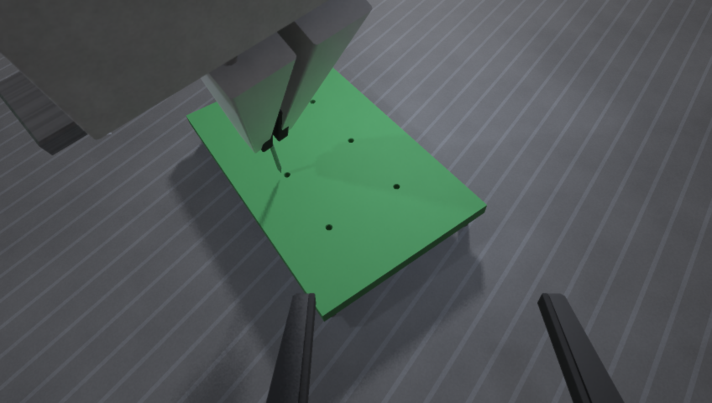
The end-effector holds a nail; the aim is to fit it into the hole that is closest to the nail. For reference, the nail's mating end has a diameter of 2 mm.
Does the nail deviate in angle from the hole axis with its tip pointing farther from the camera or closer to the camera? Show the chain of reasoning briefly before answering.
Tip at (280, 172)
10 mm back along its center line: (275, 156)
If it were straight, that would be at (276, 158)
The difference has a component of 1.4 px farther from the camera
At about 1.65 px/mm, that's 1.4 / 1.65 = 0.8 mm
Its tail end leans asin(0.8 / 10) = 5° that way, so its tip points closer to the camera
=> Closer
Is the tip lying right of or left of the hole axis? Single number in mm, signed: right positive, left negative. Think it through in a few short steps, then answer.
Tip at (280, 172), hole at (286, 174)
Gap along the axis ≈ 1.5 mm
Pushed straight in, it lands at (281, 174)
Its miss has a component of 5.1 px left
Scale that way ≈ 2.19 px/mm
Offset = 5.1 / 2.19 = 2.3 mm
=> -2.3
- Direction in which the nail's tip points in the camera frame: [0.11, 0.64, 0.76]
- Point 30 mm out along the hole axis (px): (273, 127)
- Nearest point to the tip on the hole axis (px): (286, 172)
